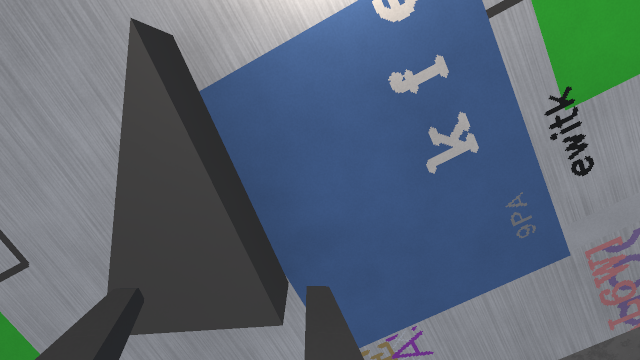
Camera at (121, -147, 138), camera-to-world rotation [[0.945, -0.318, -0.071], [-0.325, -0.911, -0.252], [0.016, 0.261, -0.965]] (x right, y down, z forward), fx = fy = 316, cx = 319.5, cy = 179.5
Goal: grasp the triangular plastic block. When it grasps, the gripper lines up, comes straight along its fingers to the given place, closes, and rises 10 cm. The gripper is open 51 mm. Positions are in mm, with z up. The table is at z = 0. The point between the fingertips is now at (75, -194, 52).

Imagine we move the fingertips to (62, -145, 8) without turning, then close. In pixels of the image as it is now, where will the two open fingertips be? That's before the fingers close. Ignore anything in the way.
(115, 139) and (240, 139)

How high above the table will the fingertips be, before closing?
8 mm

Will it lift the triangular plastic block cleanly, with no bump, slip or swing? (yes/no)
yes

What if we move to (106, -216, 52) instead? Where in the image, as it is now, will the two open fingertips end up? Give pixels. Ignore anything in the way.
(262, 321) and (421, 319)
